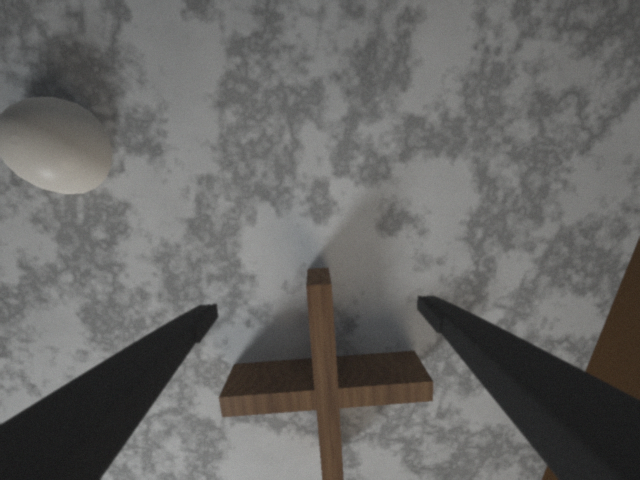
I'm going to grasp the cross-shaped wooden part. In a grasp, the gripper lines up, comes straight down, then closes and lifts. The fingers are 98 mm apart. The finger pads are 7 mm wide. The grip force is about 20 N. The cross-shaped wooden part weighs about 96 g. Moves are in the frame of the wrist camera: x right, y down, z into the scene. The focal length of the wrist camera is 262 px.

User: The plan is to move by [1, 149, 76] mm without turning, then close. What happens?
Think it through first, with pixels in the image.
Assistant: Open fingertips: [257, 475] and [382, 469]
Their height above the table: 22 mm
Way in: clear.
The fingers overlap it by 12 mm from their tips.
Width at the pads: 15 mm
Once gripped, the pads press on it head-on.
Weight: about 96 g
Center of mass: [326, 381], 78 mm horizontally from the middle of where it's gripped
The pads can hold that.
Answer: It's held firmly, and lifts cleanly.
